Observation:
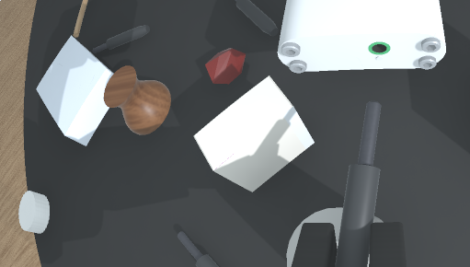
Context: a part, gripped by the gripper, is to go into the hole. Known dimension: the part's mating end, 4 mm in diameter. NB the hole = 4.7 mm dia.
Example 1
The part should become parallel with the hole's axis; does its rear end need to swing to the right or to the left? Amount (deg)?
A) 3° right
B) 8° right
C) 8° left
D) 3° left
B
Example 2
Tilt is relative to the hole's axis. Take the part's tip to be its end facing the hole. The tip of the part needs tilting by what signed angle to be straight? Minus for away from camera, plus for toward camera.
-5°
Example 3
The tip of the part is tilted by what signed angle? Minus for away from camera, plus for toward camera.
+5°
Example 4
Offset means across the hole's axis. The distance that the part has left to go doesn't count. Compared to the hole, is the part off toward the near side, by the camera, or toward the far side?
Toward the near side, 4 mm.
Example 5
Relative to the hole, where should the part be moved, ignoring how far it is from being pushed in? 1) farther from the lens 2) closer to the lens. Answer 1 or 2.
1
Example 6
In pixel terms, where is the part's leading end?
(374, 102)
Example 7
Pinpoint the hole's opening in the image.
(379, 48)
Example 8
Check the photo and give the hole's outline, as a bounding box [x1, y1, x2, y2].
[371, 44, 386, 52]
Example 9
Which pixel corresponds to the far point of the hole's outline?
(379, 52)
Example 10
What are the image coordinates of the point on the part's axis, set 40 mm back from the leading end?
(352, 253)
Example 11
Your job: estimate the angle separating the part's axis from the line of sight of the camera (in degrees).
69°
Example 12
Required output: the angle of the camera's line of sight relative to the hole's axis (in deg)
54°
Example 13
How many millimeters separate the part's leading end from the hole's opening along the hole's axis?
21 mm
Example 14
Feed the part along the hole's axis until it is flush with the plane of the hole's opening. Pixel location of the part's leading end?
(373, 40)
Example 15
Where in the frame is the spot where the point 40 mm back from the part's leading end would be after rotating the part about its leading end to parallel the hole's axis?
(376, 255)
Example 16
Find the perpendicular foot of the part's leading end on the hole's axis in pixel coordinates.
(380, 108)
